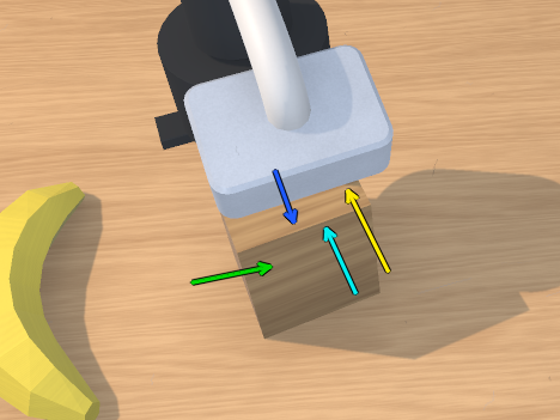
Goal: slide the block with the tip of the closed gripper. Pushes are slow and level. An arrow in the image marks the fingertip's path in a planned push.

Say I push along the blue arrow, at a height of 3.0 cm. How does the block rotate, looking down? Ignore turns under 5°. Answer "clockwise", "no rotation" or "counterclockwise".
no rotation
